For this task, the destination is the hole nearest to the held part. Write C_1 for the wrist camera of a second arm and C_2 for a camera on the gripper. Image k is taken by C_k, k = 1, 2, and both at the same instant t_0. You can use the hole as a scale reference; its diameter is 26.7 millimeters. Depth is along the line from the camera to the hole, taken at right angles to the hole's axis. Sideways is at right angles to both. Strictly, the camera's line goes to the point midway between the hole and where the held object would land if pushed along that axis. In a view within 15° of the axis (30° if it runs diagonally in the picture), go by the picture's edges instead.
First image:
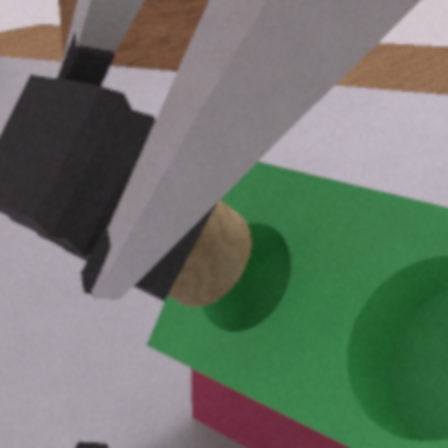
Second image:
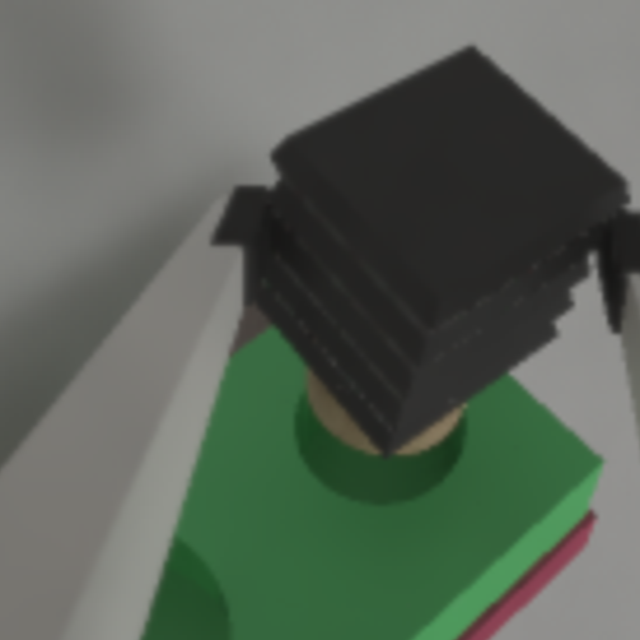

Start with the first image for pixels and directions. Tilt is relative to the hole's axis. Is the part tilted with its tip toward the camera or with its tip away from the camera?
It's tilted 7.5° with its tip toward the camera.

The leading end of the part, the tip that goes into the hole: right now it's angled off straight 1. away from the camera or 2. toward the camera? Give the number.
2

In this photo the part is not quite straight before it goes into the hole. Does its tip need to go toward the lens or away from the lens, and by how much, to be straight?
Away from the lens, 7.5°

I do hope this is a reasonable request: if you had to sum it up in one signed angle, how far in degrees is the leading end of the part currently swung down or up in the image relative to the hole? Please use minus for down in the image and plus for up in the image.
-5.1°

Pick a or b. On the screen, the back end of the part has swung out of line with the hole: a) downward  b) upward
b

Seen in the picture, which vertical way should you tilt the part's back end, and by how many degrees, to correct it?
Down, 5.1°
